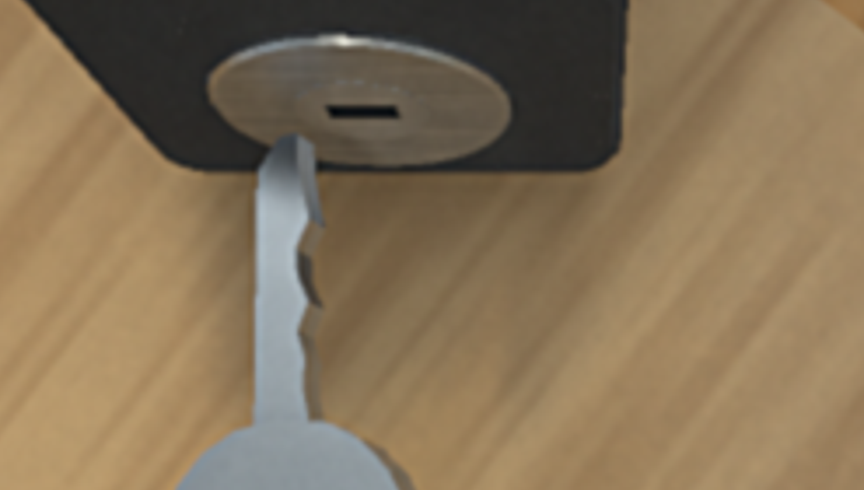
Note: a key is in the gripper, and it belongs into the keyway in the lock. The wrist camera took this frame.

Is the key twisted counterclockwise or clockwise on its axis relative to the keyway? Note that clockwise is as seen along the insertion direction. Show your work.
Across its tip, its midline runs from (287, 142) to (304, 139)
Matched to the keyway, that would run from (285, 140) to (306, 140)
So it's rolled about 22° counterclockwise
=> Counterclockwise
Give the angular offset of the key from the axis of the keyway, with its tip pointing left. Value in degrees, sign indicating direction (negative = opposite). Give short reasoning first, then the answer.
Tip at (296, 140)
30 mm back along its center line: (291, 467)
If it were straight, that would be at (295, 469)
The difference has a component of 3.4 px left
At about 11.36 px/mm, that's 3.4 / 11.36 = 0.3 mm
Its rear end leans asin(0.3 / 30) = 1° that way, so its tip points right
=> -1
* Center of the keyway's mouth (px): (363, 111)
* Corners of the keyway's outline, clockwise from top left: (323, 105), (396, 105), (401, 118), (330, 118)
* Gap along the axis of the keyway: 2.7 mm
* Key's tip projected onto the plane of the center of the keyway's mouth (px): (296, 110)
